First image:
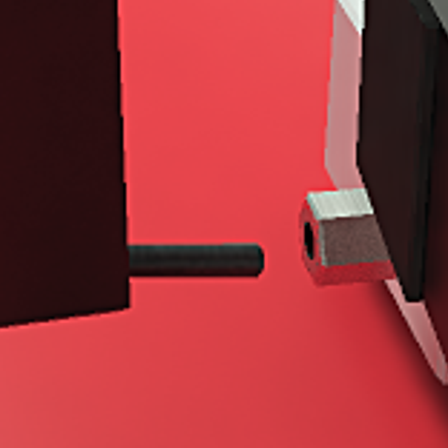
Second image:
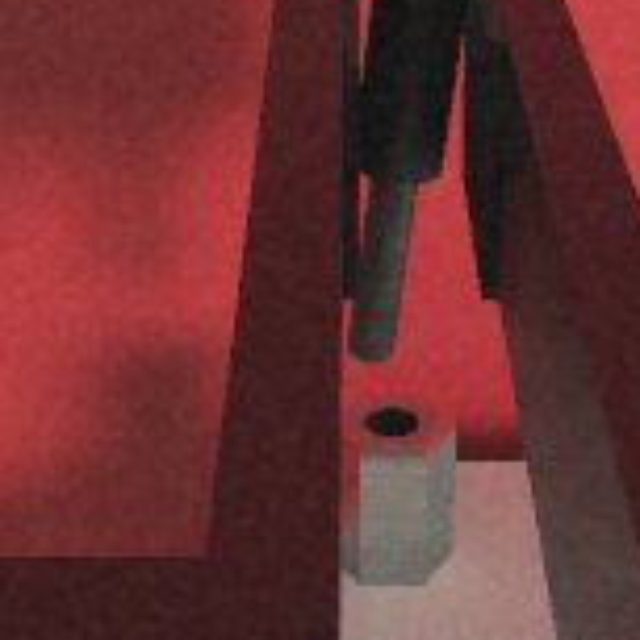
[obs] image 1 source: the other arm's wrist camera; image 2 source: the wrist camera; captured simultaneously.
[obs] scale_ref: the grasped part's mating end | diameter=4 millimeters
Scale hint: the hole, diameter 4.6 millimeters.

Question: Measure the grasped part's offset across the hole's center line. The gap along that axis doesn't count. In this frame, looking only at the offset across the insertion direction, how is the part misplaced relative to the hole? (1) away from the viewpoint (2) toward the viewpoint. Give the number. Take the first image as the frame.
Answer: 2

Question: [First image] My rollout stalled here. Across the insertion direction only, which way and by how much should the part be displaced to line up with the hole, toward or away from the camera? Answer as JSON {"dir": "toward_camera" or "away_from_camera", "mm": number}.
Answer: {"dir": "away_from_camera", "mm": 1.1}

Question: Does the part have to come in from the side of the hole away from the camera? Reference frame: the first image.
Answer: No

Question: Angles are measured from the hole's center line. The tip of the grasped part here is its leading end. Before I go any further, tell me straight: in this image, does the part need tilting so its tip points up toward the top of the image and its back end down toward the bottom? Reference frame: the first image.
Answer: Yes

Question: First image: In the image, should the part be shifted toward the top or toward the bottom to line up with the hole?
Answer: Toward the top

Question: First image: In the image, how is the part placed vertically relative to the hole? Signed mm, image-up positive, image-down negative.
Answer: -1.7 mm

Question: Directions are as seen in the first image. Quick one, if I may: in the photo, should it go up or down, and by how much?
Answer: Up, 1.7 mm

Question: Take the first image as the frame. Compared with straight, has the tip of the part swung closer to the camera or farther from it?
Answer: closer
